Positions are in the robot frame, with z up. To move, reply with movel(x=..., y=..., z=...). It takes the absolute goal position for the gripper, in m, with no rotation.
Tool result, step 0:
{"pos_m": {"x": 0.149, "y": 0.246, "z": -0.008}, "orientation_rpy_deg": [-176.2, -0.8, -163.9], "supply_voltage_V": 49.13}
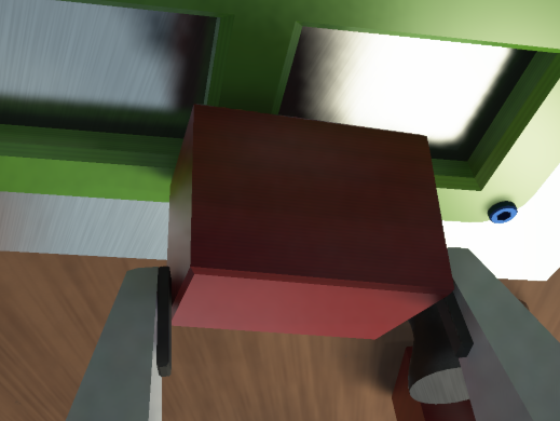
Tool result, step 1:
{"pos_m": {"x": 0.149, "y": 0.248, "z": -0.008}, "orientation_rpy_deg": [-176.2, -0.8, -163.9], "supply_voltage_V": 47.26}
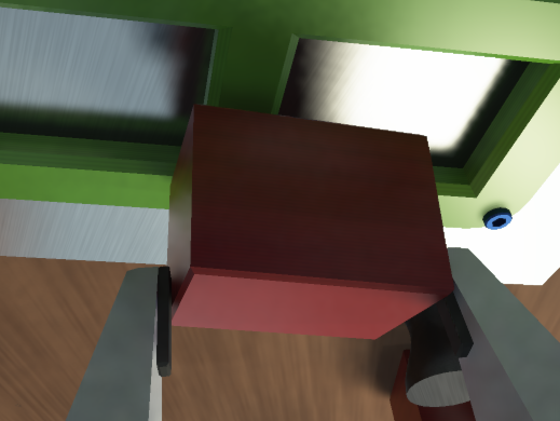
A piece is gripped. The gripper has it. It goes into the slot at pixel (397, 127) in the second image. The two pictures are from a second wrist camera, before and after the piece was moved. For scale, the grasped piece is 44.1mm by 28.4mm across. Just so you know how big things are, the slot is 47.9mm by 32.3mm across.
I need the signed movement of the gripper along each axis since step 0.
{"x": 0.000, "y": 0.002, "z": 0.000}

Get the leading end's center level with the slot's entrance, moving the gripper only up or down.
movel(x=0.149, y=0.248, z=-0.012)
